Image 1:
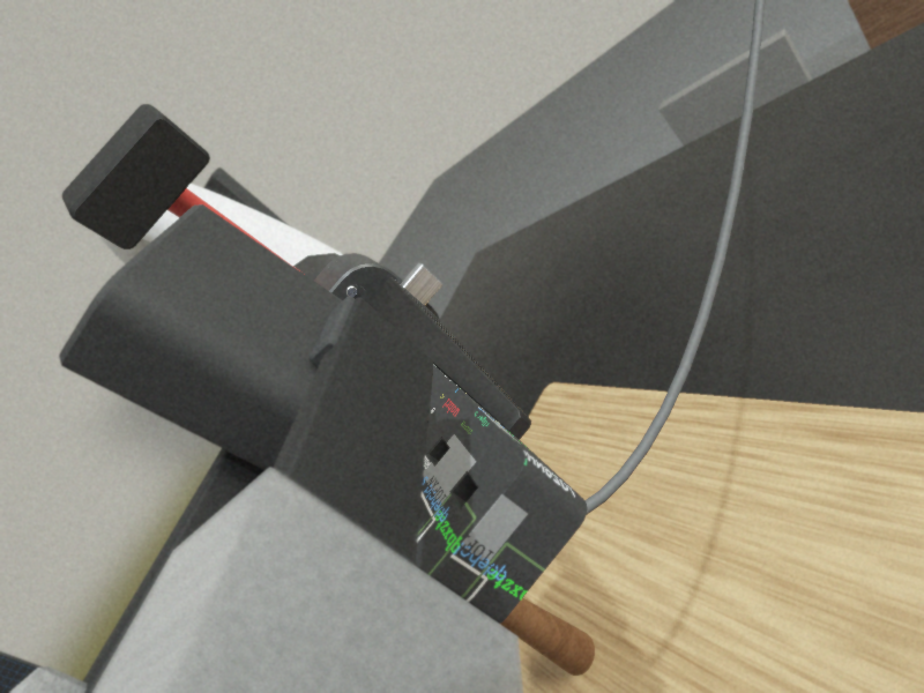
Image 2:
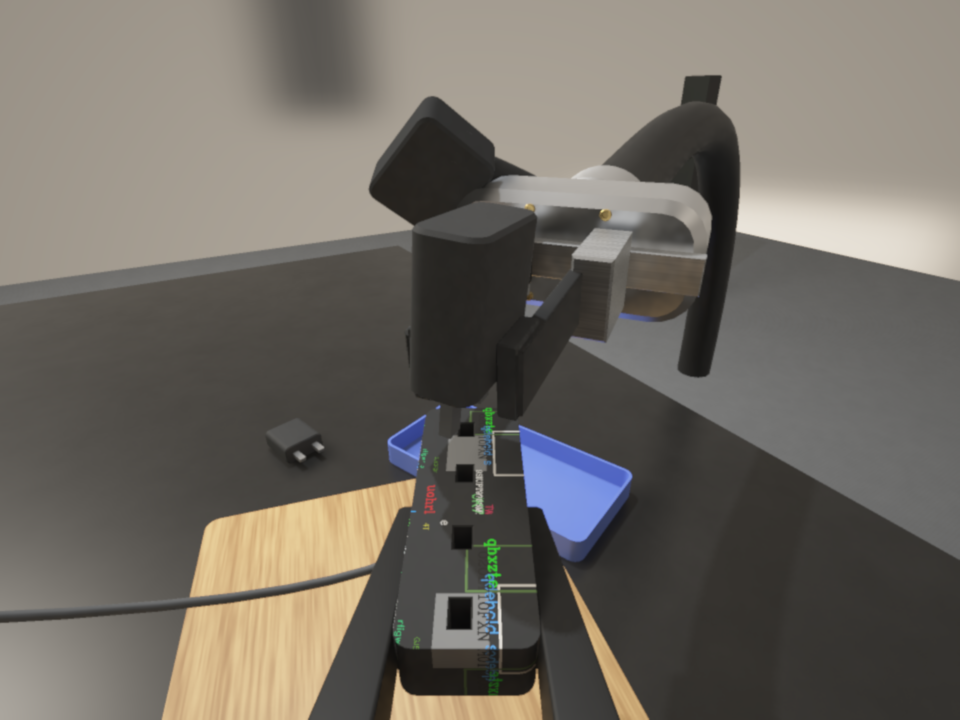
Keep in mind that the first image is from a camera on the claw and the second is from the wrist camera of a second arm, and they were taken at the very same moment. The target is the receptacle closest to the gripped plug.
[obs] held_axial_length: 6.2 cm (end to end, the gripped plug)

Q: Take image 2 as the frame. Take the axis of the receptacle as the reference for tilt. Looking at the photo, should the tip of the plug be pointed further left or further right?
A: It should be pointed further right.
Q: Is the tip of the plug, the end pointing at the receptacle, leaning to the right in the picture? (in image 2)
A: No
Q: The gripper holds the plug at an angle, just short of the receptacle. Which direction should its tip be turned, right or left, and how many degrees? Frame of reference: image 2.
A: Right, 5 degrees
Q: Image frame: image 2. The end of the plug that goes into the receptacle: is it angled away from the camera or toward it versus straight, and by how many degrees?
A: Toward the camera, 2°
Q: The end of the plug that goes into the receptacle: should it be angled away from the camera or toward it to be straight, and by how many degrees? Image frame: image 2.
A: Away from the camera, 2°
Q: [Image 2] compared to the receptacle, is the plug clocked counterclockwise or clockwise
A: clockwise
